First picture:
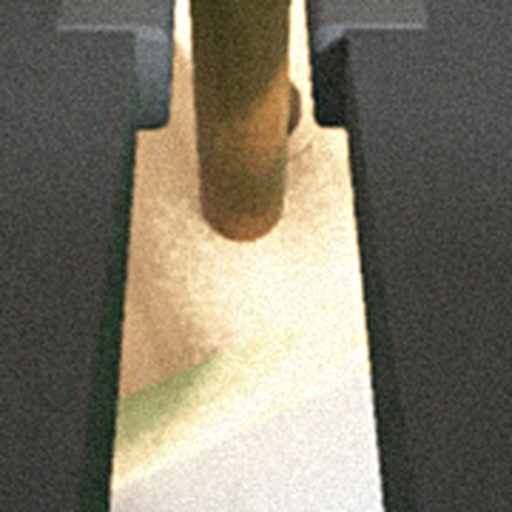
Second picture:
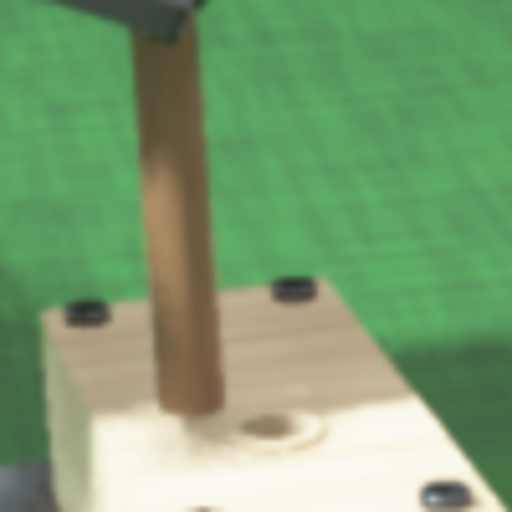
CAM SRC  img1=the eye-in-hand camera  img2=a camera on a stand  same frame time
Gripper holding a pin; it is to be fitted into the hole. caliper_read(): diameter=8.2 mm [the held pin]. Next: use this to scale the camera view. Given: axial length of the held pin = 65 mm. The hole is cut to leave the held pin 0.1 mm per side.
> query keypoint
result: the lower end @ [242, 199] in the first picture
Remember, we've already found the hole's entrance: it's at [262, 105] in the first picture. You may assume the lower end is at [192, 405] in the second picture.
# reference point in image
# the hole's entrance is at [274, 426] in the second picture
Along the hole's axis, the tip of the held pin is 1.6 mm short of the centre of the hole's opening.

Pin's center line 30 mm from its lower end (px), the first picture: [240, 47]
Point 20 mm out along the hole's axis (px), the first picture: [263, 5]
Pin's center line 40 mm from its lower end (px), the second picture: [168, 86]
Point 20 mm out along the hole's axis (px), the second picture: [262, 267]
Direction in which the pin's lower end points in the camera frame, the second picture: [0.09, 0.98, 0.16]
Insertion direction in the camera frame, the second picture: [0.09, 0.98, 0.16]
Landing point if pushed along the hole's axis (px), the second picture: [193, 418]
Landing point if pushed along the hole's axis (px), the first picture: [242, 206]
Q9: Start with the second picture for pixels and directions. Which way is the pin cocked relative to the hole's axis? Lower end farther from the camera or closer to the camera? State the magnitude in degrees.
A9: 0 degrees
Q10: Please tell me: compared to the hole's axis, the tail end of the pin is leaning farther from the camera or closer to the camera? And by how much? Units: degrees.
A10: 0 degrees
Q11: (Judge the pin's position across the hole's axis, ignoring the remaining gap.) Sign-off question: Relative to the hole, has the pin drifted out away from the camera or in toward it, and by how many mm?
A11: Out away from the camera, 4 mm
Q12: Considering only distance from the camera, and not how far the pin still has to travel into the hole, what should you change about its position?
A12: Move it closer to the camera
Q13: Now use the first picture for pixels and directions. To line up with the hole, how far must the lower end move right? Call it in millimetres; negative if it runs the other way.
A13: 2
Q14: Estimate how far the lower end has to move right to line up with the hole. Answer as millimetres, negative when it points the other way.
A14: 2
